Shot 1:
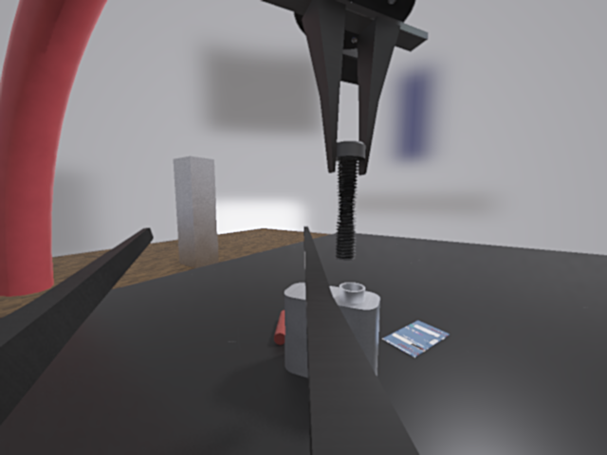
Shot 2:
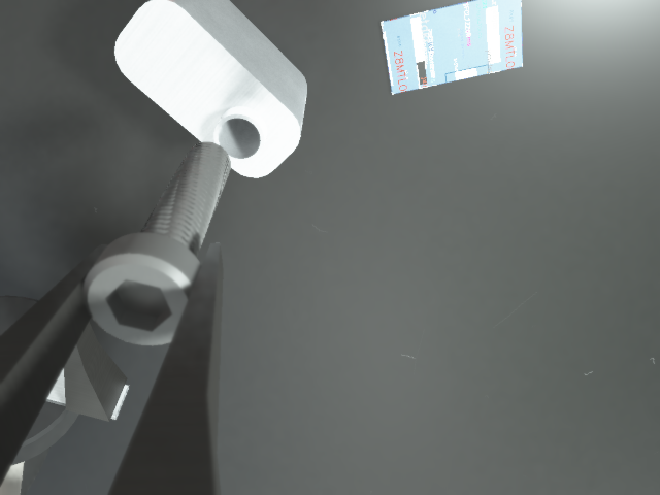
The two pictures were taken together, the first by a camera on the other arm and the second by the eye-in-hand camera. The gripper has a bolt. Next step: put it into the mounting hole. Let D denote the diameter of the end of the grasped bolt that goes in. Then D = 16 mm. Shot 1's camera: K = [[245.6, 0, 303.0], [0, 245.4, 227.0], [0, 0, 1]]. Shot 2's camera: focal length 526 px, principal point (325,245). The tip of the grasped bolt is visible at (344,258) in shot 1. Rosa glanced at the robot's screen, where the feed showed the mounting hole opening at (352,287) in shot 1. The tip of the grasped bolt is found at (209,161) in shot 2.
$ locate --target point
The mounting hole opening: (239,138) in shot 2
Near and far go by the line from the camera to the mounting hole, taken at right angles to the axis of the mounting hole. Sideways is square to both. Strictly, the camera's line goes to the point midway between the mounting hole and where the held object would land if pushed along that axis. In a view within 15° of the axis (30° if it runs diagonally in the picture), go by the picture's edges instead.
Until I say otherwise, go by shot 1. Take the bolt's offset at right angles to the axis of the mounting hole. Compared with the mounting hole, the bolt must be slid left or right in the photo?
Right

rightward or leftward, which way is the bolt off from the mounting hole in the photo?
leftward

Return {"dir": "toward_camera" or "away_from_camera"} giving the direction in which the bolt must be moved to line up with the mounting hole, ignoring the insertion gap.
{"dir": "away_from_camera"}

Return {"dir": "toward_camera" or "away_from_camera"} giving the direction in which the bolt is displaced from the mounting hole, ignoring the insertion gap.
{"dir": "toward_camera"}

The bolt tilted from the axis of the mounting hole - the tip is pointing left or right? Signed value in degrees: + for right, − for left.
-0.5

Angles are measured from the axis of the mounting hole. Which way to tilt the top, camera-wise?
Toward the camera.

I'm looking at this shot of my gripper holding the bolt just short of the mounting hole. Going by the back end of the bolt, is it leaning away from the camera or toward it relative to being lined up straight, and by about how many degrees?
Away from the camera, 2.5°

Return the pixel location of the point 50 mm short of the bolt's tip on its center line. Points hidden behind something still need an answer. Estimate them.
(346,193)

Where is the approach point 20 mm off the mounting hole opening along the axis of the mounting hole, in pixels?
(352,262)

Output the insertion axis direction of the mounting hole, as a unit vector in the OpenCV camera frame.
[0.00, 0.99, 0.12]

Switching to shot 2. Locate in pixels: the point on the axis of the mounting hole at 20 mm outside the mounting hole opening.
(230,158)

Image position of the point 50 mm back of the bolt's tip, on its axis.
(177,227)

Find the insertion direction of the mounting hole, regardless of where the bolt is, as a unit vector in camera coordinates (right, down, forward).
[0.01, -0.53, 0.85]

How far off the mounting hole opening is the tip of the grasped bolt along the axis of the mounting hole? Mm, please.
23.8 mm

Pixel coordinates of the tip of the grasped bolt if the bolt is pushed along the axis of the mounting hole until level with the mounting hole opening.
(221,138)

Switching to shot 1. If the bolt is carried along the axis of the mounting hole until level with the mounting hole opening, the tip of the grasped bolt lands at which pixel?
(344,288)

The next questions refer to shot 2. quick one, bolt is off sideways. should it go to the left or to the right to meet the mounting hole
to the right

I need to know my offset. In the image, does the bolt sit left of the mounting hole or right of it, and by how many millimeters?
Left of it, 6.3 mm
